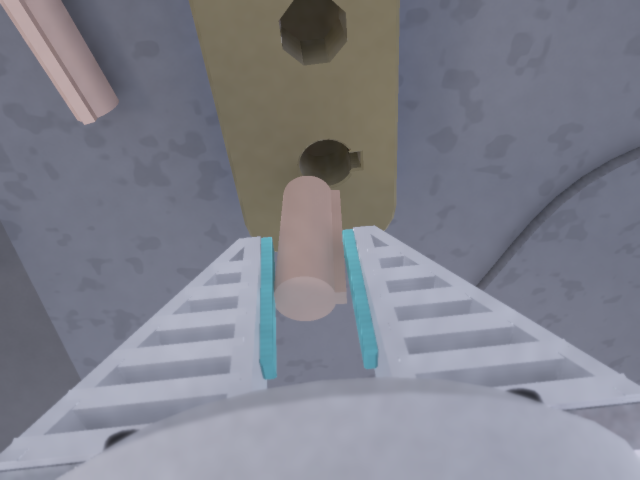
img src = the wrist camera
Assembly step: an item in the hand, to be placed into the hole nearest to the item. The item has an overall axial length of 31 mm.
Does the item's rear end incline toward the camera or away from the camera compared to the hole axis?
Toward

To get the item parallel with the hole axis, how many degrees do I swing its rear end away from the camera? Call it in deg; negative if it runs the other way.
3

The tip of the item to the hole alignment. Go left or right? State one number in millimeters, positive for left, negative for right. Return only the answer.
-5

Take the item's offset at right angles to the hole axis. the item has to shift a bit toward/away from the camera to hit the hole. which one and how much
toward, 4 mm

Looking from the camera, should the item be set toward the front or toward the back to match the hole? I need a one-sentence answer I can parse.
It should be set toward the front.

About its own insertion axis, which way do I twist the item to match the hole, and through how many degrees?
Counterclockwise, through 2 degrees.

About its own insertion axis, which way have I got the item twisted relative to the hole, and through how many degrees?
Clockwise, through 2 degrees.

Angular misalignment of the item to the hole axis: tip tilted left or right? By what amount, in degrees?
4° right

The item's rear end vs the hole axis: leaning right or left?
Left
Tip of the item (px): (307, 196)
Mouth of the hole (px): (326, 164)
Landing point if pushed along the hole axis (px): (306, 181)
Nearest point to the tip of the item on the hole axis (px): (329, 179)
